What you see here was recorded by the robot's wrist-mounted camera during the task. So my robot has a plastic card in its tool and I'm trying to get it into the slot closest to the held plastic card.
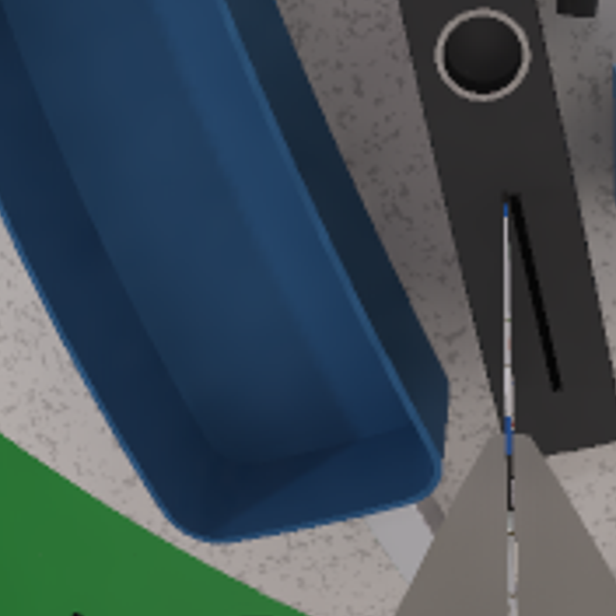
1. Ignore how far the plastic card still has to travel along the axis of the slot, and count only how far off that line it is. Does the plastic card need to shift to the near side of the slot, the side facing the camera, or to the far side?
far
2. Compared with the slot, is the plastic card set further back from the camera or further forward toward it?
Further forward
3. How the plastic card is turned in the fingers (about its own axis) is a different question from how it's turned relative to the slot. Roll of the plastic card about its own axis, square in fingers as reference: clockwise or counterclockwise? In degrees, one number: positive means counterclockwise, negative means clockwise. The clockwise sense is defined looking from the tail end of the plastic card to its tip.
0.0
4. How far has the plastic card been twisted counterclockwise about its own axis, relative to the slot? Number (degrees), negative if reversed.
-10.1
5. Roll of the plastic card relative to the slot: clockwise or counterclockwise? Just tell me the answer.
clockwise
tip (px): (507, 292)
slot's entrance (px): (536, 297)
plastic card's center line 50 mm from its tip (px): (509, 397)
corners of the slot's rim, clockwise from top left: (507, 195), (518, 193), (562, 389), (552, 391)
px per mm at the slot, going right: 4.2
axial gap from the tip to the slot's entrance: 0.3 mm
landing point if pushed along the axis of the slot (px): (507, 292)
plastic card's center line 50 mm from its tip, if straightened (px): (510, 396)
